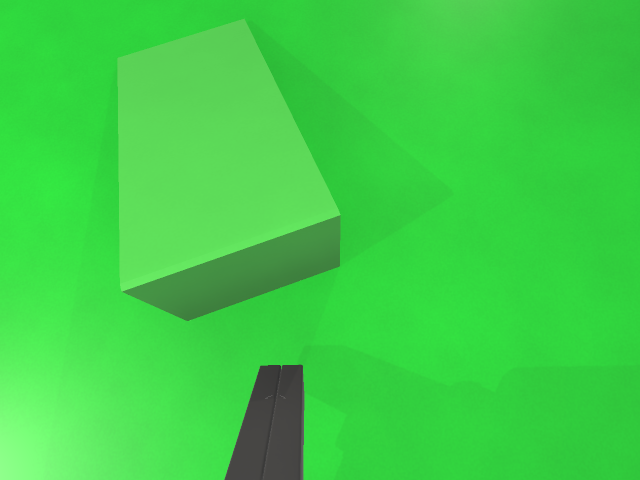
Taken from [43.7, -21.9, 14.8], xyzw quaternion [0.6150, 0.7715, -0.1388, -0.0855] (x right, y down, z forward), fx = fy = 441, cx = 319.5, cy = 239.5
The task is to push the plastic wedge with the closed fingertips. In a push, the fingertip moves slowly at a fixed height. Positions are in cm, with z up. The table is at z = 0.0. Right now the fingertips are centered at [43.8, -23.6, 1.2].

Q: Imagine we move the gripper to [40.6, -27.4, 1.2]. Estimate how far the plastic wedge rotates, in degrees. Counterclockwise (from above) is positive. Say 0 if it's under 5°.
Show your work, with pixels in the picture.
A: The push goes from [282, 380] to [195, 250].
In the picture, it goes mostly up.
The center of mass is at [221, 172]. Projected to the push's height, it's at [224, 178].
The push's line passes left of the center of mass.
Pushing up, left of the center of mass, turns it clockwise.
Answer: -15

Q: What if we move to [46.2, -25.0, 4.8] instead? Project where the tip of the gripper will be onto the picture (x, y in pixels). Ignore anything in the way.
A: [164, 477]
